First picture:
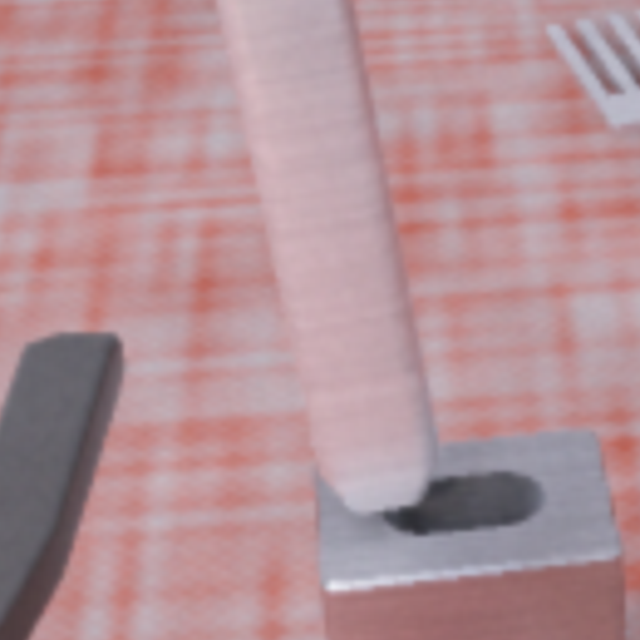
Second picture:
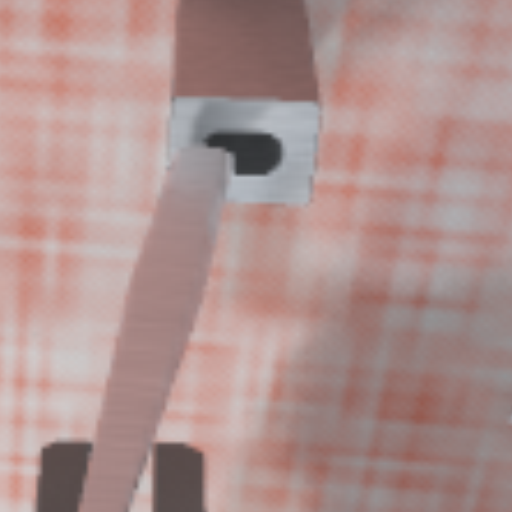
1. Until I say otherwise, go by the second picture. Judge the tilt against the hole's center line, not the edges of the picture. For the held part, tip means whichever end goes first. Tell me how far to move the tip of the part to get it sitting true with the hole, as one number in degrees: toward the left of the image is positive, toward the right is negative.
5°
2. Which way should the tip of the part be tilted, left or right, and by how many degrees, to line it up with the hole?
Left, 5 degrees
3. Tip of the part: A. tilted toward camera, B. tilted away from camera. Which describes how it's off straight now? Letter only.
B
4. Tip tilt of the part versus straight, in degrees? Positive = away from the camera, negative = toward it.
+7°
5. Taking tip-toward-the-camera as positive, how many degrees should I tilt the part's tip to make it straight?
7 degrees
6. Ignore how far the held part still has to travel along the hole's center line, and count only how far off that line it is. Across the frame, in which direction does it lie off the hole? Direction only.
left
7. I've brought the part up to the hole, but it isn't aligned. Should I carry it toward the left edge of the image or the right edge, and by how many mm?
The right edge, 6.5 mm
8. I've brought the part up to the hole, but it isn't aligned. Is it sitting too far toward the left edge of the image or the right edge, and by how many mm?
The left edge, 6.5 mm
